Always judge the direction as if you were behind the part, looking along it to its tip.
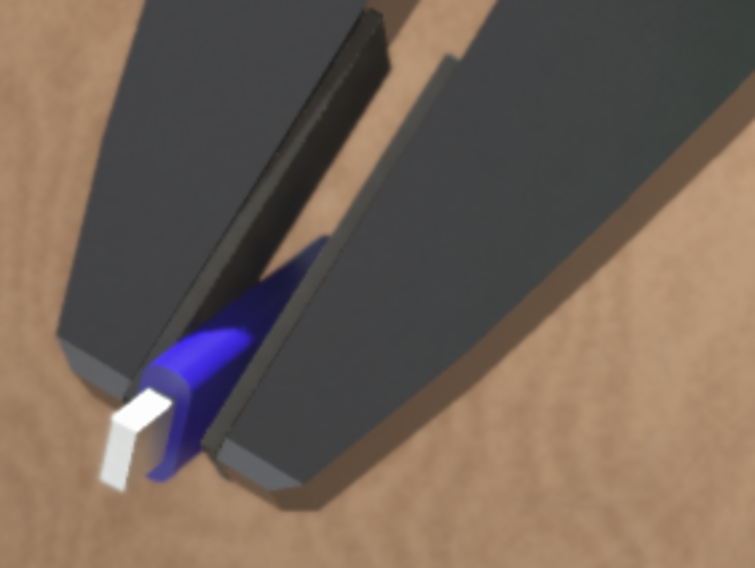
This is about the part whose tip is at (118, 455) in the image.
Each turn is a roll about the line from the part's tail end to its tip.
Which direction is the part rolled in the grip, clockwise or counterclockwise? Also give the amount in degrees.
Clockwise, 8 deg

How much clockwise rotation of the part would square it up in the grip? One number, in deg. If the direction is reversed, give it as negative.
-8
